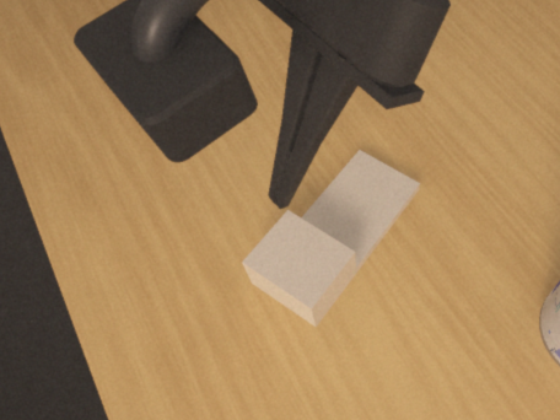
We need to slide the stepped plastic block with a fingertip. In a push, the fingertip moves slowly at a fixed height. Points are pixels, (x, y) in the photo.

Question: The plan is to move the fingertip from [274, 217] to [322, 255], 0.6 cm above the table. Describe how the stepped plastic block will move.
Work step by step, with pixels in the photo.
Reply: In the photo, it goes mostly right.
The center of mass is at [320, 248]. Projected to the push's height, it's at [321, 252].
The push's line passes through the center of mass.
Pushing right, through the center of mass, slides it with almost no turn.
Answer: It slides along with almost no turn.
